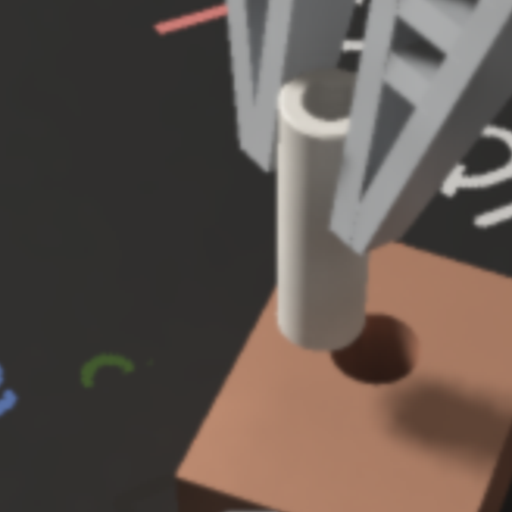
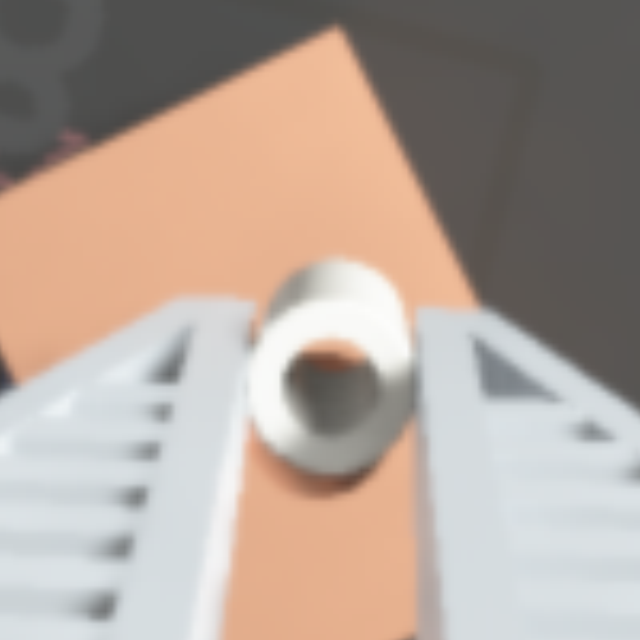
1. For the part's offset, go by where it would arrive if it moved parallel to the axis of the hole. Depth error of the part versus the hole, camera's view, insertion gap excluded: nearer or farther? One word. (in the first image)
nearer

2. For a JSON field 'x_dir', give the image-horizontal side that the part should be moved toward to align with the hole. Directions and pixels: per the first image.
right

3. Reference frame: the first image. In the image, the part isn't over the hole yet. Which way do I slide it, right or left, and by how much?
Right, 6.0 mm
